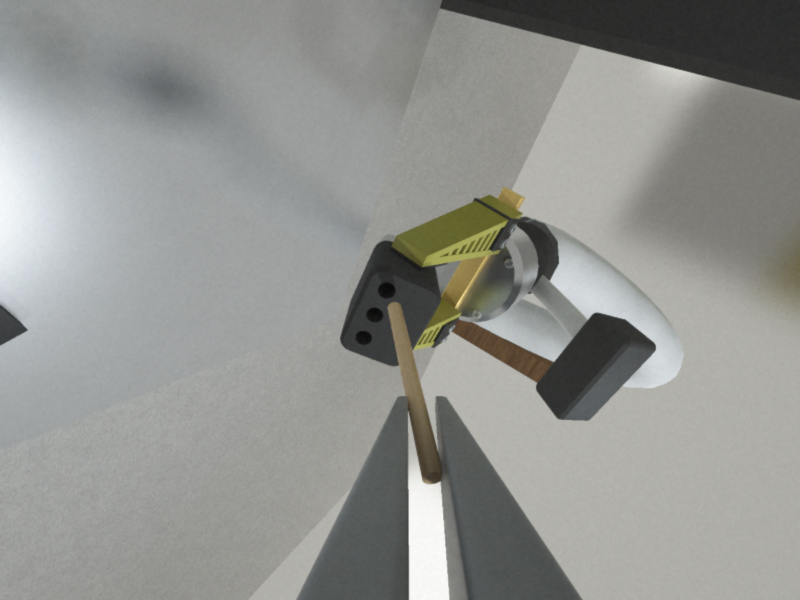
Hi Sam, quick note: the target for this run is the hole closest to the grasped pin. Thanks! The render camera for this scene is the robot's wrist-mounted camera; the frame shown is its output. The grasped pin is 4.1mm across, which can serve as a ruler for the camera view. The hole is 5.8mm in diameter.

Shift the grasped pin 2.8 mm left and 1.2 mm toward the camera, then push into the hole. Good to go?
Not yet. Tilt the grasped pin's tail end 10° left and 6° toward the camera, pivoting on its tip. Then make that move, and guide it straight in.
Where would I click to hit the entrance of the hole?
(386, 290)
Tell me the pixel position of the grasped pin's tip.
(394, 307)
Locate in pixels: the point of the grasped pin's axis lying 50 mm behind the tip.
(429, 459)
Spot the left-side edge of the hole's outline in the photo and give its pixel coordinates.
(377, 289)
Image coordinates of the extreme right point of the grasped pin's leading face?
(401, 307)
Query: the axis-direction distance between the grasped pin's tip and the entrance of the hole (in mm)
8.6 mm
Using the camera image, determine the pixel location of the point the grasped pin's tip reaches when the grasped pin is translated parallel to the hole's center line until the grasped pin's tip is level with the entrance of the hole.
(395, 294)
